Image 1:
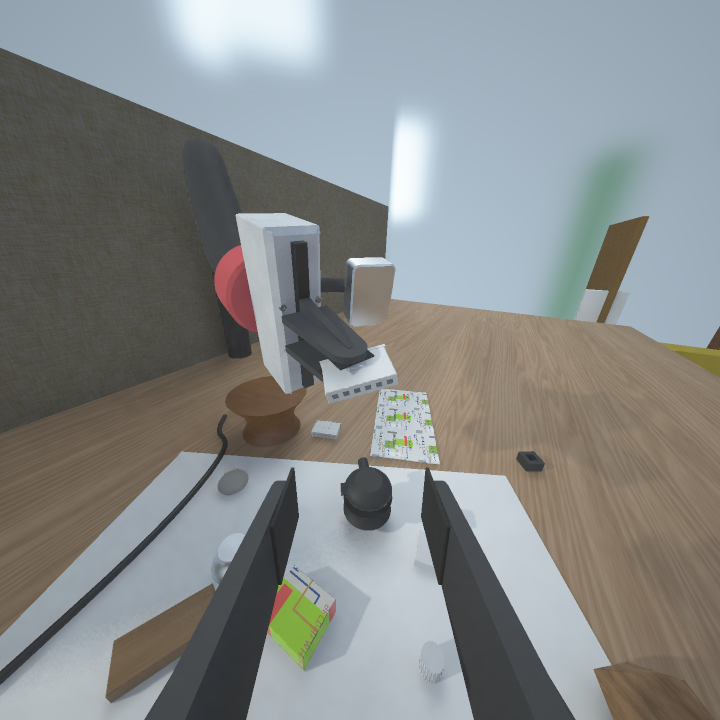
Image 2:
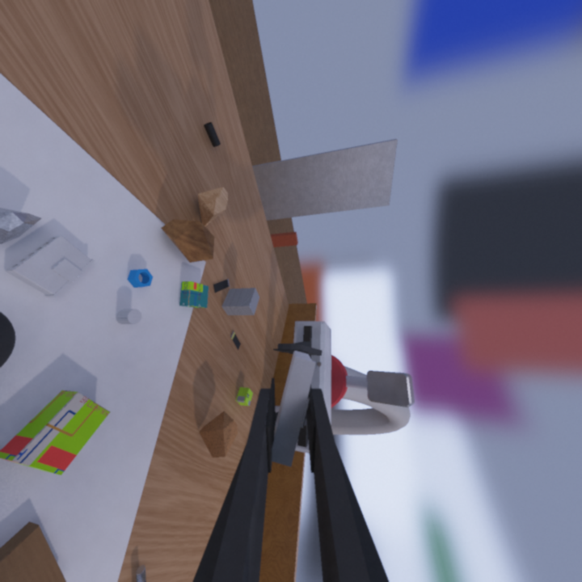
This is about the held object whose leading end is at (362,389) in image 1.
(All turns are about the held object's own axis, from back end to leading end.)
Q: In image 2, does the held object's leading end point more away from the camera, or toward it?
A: away

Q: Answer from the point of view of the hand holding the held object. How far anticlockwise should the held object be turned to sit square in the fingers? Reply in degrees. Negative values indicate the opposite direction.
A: 14.9

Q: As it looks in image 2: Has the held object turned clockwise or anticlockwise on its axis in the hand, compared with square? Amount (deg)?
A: 14.9 deg clockwise

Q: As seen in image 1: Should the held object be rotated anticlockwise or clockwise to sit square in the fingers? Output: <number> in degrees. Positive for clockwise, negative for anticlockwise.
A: 14.9
